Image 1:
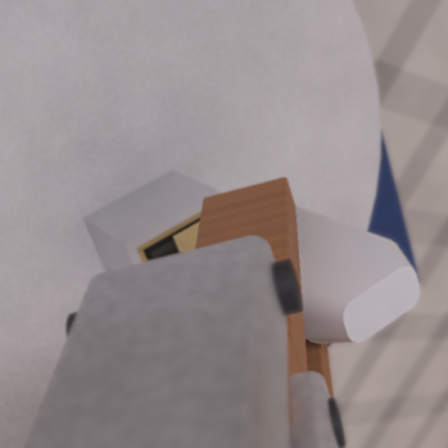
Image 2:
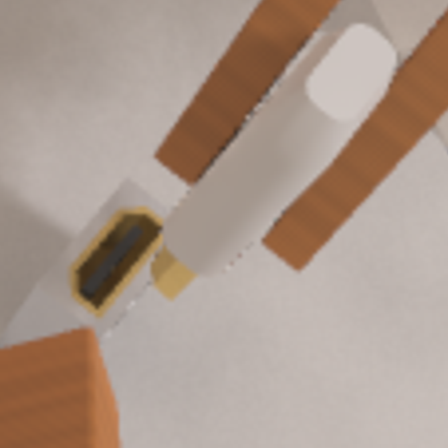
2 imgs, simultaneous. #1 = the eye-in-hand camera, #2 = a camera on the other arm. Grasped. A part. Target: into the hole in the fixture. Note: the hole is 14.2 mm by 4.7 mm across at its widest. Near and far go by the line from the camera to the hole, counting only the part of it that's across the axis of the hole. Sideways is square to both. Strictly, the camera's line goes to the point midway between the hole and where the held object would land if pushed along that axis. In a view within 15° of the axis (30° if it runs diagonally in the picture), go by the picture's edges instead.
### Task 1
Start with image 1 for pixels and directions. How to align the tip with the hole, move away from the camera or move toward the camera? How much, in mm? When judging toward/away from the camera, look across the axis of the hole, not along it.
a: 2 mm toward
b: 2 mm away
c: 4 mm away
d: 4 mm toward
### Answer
c
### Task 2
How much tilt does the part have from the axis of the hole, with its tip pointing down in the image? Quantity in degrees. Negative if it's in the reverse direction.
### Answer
1
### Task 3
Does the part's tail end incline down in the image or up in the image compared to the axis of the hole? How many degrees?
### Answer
1° up
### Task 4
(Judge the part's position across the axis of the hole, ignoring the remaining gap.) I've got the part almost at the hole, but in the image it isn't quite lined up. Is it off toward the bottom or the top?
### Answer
top
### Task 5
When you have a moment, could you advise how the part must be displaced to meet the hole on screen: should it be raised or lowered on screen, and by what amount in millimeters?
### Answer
Lowered, 4 mm
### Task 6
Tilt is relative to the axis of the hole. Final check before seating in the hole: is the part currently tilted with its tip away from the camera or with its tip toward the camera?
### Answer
It is tilted with its tip 3° away from the camera.
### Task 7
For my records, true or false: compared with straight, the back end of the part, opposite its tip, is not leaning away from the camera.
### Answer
True
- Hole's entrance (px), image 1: (182, 241)
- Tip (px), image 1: (214, 227)
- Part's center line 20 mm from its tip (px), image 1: (283, 258)
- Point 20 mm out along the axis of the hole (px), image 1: (245, 276)
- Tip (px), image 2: (188, 247)
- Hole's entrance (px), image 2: (115, 256)
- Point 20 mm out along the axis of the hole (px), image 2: (172, 177)
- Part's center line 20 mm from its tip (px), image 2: (260, 170)
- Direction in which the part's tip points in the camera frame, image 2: [-0.34, 0.39, 0.86]
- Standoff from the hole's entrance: 13 mm
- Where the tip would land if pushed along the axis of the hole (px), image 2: (151, 294)
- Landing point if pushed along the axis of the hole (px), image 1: (176, 207)
